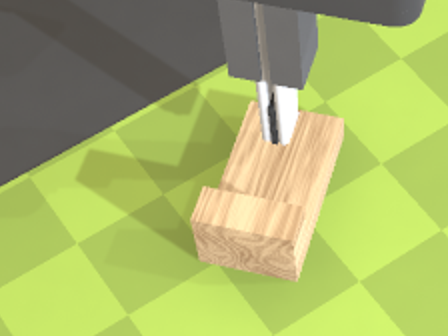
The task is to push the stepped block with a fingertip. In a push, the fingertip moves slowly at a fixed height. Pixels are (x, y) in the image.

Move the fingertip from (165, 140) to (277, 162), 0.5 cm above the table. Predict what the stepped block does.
It slides, and turns clockwise by about 25° (seen from above).
